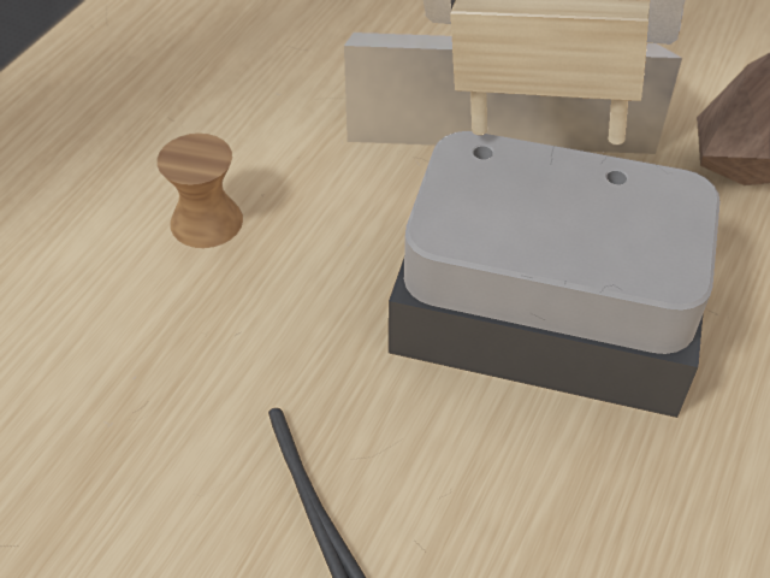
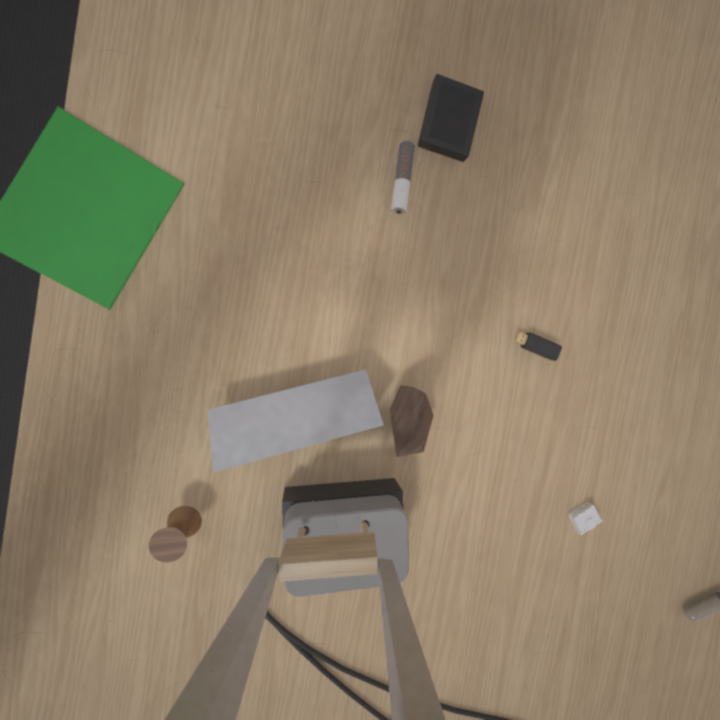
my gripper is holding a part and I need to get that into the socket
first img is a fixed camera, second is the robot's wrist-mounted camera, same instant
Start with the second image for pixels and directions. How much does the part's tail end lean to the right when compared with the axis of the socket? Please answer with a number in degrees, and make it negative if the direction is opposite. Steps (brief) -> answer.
Leading end at (332, 527)
30 mm back along its center line: (329, 558)
If it were straight, that would be at (336, 561)
The difference has a component of 7.1 px to the left
At about 2.1 px/mm, that's 7.1 / 2.1 = 3.4 mm
Its tail end leans asin(3.4 / 30) = 7° that way, so its leading end points to the right
Answer: -7
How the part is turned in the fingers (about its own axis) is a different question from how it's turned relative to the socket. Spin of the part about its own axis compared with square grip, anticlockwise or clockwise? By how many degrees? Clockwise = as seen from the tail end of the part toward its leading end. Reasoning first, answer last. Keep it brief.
Across its leading end, its midline runs from (298, 530) to (367, 524)
Square in the fingers, that would run from (298, 527) to (367, 528)
So it's rolled about 5° anticlockwise
Answer: anticlockwise, 5°
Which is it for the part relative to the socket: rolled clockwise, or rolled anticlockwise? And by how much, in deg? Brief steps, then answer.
Across its leading end, its midline runs from (298, 530) to (367, 524)
Matched to the socket, that would run from (298, 528) to (367, 526)
So it's rolled about 2° anticlockwise
Answer: anticlockwise, 2°
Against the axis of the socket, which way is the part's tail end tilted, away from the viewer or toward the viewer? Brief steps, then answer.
Leading end at (332, 527)
30 mm back along its center line: (329, 558)
If it were straight, that would be at (336, 561)
The difference has a component of 3.4 px toward the viewer
At about 1.99 px/mm, that's 3.4 / 1.99 = 1.7 mm
Its tail end leans asin(1.7 / 30) = 3° that way, so its leading end points away from the viewer
Answer: toward
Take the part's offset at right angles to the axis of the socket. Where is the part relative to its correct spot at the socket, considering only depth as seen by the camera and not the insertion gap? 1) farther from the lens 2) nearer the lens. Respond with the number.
2
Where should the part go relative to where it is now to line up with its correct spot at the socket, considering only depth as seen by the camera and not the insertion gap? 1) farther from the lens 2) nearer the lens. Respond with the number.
1
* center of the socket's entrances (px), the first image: (549, 164)
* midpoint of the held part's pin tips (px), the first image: (547, 136)
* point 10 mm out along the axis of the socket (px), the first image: (554, 135)
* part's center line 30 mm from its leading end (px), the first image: (549, 36)
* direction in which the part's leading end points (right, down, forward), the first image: [0.10, 0.70, 0.71]
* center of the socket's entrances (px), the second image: (335, 527)
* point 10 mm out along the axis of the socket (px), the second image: (337, 537)
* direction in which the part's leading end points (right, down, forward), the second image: [-0.02, -0.01, 1.00]
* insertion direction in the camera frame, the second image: [-0.14, -0.05, 0.99]
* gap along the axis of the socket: 5.9 mm
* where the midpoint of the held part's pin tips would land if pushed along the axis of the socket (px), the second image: (332, 522)
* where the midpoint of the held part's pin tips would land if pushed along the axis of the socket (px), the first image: (544, 153)
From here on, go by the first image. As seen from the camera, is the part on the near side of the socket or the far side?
far
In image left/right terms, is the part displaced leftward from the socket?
Yes
